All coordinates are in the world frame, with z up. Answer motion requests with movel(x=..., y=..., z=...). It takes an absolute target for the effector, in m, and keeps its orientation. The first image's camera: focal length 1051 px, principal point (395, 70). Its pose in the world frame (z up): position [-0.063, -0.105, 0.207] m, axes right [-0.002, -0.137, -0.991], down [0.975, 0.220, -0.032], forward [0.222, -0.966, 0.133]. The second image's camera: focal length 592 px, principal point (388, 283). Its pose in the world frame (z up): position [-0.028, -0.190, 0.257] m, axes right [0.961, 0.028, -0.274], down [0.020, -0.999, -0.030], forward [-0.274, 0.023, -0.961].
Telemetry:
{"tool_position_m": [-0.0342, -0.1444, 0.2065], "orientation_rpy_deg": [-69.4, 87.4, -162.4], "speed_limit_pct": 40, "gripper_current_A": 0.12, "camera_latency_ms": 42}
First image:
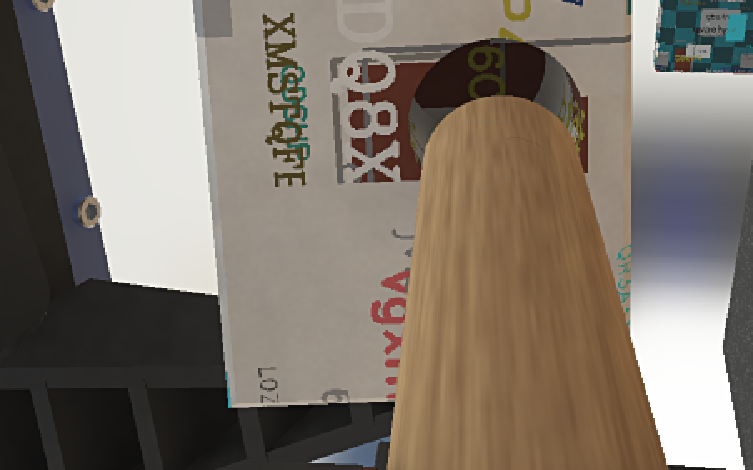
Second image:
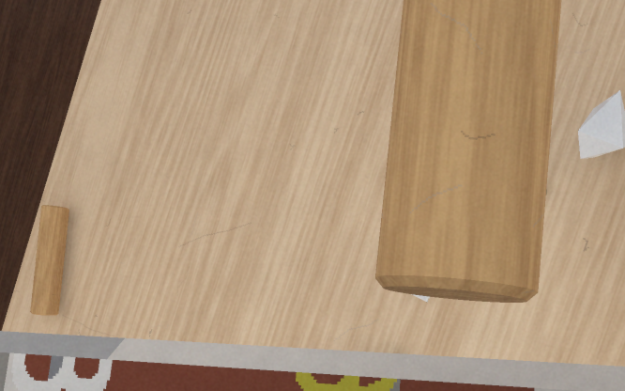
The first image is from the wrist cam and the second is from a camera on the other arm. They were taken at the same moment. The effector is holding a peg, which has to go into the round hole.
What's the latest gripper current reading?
0.12 A
